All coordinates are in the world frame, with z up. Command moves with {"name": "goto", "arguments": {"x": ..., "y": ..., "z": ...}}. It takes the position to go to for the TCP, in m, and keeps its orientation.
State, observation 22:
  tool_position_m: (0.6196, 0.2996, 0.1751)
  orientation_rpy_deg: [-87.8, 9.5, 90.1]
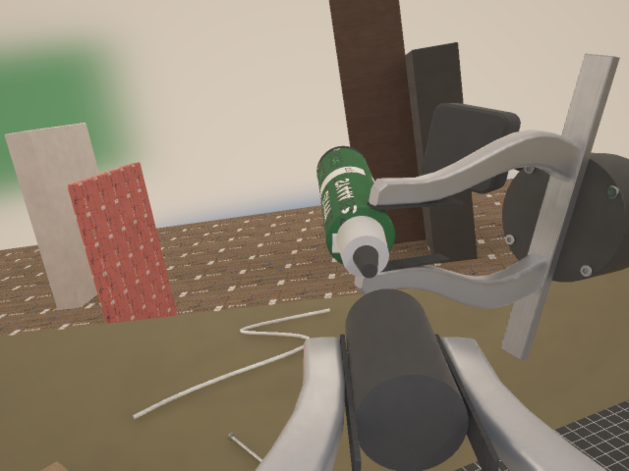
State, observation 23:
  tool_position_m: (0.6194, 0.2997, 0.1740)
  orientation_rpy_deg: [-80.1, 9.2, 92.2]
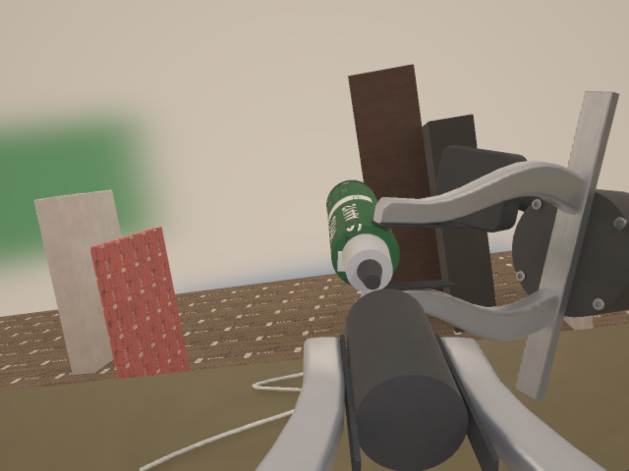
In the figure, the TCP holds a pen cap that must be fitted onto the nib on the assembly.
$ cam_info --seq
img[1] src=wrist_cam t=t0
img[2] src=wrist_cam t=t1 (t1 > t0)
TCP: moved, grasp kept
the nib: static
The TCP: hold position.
{"name": "goto", "arguments": {"x": 0.6194, "y": 0.2997, "z": 0.1740}}
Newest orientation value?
[-80.1, 9.2, 92.2]
